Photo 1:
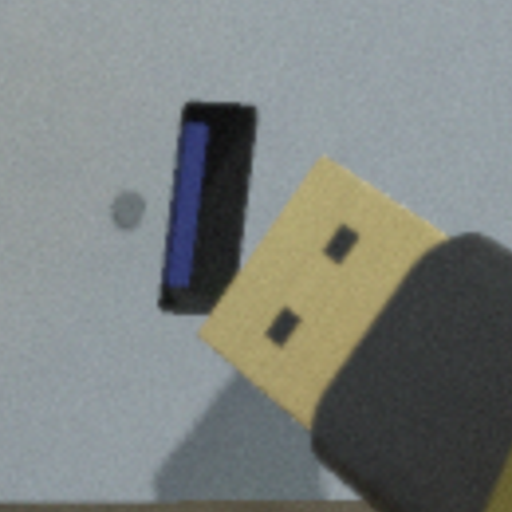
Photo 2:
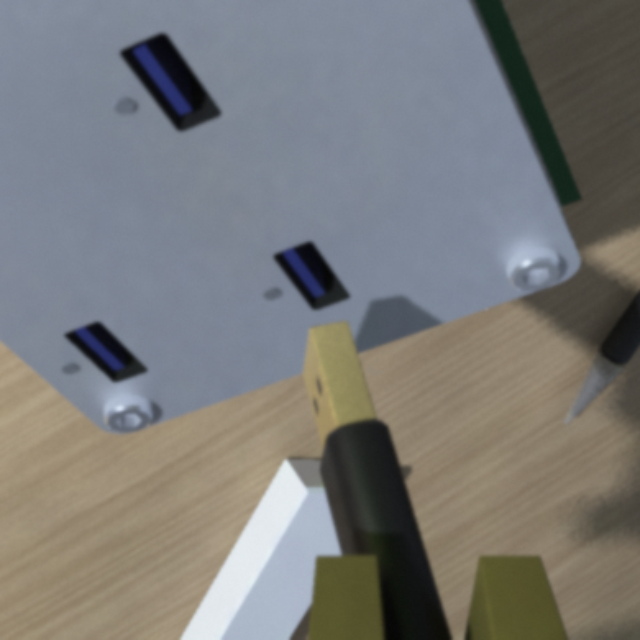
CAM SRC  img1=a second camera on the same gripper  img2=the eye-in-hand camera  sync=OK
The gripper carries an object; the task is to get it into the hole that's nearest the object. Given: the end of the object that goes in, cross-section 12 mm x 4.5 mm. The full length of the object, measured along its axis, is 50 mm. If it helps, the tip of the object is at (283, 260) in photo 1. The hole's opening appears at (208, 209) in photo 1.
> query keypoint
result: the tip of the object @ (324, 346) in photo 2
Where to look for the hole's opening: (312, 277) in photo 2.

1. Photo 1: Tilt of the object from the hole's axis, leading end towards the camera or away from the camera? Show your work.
If it were straight, the object would be seen about 34° from end-on
It's seen about 40° from end-on
Its rear end leans 40 - 34 = 6° away from the camera, so its leading end points towards the camera
So: towards

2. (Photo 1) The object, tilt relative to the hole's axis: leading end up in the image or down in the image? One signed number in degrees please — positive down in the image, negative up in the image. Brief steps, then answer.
Leading end at (283, 260)
10 mm back along its center line: (386, 337)
If it were straight, that would be at (387, 299)
The difference has a component of 36.4 px down in the image
At about 19.61 px/mm, that's 36.4 / 19.61 = 1.9 mm
Its rear end leans asin(1.9 / 10) = 11° that way, so its leading end points up in the image
So: -11

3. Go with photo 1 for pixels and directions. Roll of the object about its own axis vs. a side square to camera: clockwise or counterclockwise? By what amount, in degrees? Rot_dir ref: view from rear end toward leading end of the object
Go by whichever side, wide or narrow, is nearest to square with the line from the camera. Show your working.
Across its leading end, its midline runs from (221, 349) to (346, 169)
Square to the camera, that would run from (215, 346) to (351, 173)
So it's rolled about 4° counterclockwise
So: 4° counterclockwise

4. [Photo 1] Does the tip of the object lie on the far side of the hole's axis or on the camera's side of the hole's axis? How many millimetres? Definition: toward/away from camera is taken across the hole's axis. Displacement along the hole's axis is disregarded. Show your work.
Photo 1: leading end at (283, 260), hole at (208, 209)
Photo 2: leading end at (324, 346), hole at (312, 277)
Let g be the gap along the axis, d the offset away from photo 1's camera, and s the offset downward in photo 1
s ≈ 1.3 mm
In photo 1 it looks 4.7 mm out along the axis: 0.52 g + 0.85 d - 0.01 s = 4.7
In photo 2 it looks 8.0 mm out along the axis: 0.79 g - 0.02 d + 0.62 s = 8.0
Solving: g = 9.1 mm, d = 0.0 mm
So: 0.0 mm

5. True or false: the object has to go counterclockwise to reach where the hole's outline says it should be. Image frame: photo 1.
True.

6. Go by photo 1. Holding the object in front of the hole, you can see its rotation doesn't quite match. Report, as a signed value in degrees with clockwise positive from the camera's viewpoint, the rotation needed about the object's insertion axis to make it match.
-25 degrees
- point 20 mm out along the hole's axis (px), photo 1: (406, 279)
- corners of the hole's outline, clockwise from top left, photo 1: (182, 100), (260, 104), (233, 315), (156, 313)
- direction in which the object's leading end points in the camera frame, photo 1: [-0.32, -0.38, 0.87]
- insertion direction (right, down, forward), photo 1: [-0.31, -0.18, 0.93]
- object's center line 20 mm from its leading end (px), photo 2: (372, 516)
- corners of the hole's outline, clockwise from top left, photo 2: (270, 255), (311, 239), (352, 297), (313, 311)
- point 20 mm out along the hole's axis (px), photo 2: (337, 422)
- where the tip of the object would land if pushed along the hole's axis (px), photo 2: (313, 283)
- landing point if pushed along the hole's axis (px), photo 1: (200, 229)

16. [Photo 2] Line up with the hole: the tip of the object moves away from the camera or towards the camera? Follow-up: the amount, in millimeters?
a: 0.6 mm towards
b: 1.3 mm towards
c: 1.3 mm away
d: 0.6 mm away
b

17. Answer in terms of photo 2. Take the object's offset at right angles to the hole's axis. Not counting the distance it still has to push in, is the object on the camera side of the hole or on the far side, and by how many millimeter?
On the far side, 1.3 mm.
